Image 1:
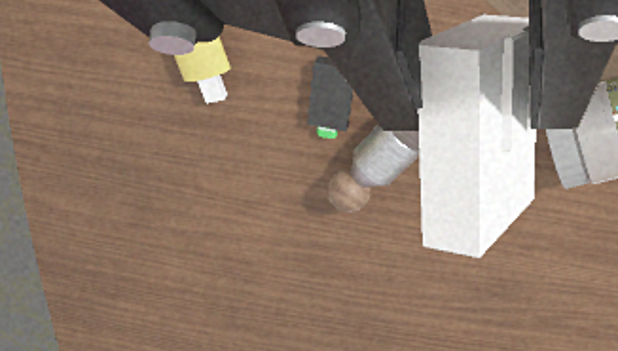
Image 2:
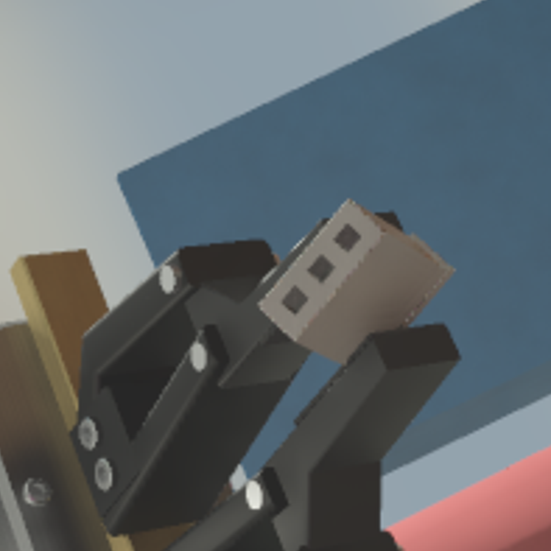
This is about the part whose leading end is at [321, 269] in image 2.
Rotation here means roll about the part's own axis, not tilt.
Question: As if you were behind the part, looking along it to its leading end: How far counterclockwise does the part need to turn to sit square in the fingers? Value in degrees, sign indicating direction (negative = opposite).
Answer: +21.4

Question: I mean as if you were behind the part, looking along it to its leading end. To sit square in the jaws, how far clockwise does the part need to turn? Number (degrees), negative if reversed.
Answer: -21.4

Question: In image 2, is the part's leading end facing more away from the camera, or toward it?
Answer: toward

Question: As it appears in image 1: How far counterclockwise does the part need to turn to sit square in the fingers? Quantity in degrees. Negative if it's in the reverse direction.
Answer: +21.4
